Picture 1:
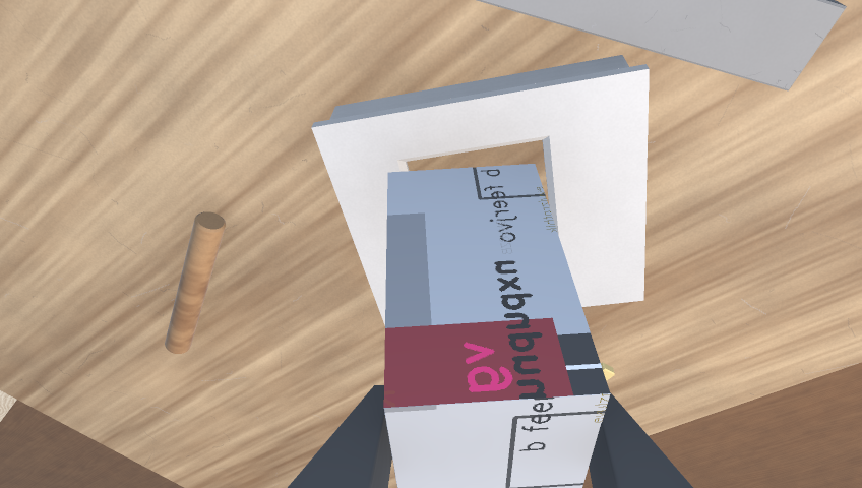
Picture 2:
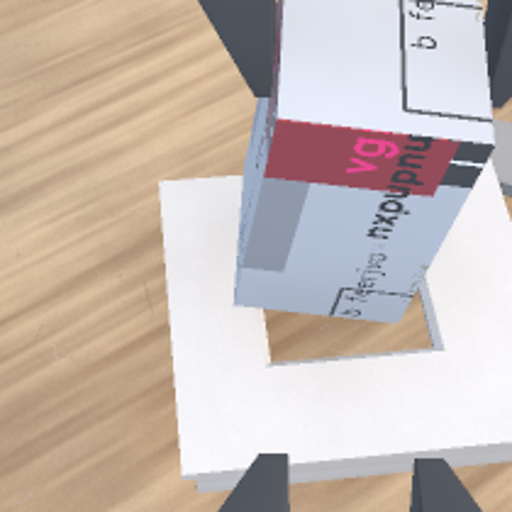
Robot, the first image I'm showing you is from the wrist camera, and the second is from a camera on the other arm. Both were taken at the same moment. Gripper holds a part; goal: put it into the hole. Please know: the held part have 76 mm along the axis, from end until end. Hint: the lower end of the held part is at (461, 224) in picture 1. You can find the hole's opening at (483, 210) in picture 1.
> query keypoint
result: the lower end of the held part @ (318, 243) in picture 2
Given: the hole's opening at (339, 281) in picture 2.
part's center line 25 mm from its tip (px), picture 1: (469, 282)
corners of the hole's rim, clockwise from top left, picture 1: (404, 164), (543, 142), (554, 251), (433, 266)
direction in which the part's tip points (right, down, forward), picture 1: [-0.05, -0.66, 0.75]
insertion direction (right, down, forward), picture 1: [0.06, -0.62, 0.78]
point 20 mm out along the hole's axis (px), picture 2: (347, 239)
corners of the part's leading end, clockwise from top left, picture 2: (243, 168), (395, 186), (398, 323), (233, 305)
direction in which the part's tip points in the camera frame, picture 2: [-0.11, 0.54, 0.83]
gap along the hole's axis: 12.5 mm
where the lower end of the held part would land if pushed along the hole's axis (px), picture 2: (314, 269)
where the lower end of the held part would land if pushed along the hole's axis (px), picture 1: (462, 201)
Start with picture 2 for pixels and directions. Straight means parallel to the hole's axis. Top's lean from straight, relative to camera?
3° toward the camera.
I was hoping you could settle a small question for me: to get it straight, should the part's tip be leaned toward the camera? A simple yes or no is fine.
Yes
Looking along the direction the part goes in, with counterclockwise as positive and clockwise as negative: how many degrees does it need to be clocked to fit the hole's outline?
10°
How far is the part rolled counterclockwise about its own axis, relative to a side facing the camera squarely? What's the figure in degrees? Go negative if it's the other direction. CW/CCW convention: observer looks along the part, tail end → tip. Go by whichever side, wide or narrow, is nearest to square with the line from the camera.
15
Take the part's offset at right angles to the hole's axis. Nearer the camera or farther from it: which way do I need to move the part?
Nearer the camera.
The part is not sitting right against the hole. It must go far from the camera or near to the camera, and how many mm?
Near to the camera, by 2.6 mm.
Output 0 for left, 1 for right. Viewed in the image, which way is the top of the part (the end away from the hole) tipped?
1
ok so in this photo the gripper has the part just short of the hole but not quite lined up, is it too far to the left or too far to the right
too far to the left
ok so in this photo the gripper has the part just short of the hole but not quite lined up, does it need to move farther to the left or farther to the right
farther to the right
